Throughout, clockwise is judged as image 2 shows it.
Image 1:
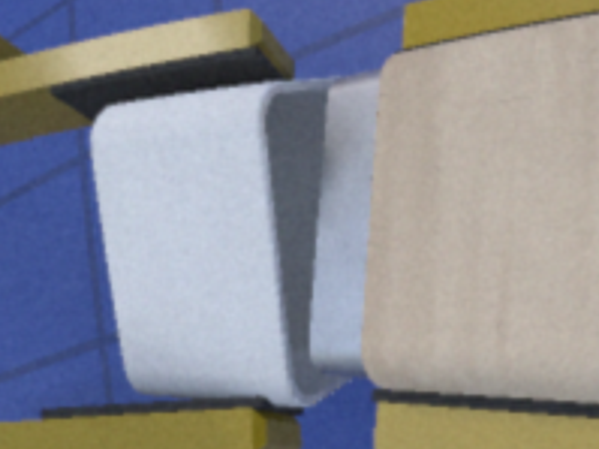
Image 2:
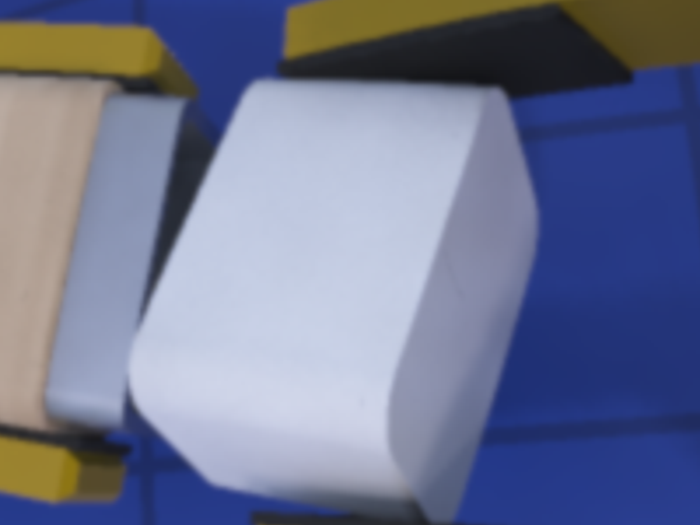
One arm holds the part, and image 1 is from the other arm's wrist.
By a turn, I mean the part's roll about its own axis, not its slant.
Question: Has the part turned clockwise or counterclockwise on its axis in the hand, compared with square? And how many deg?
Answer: Clockwise, 22°
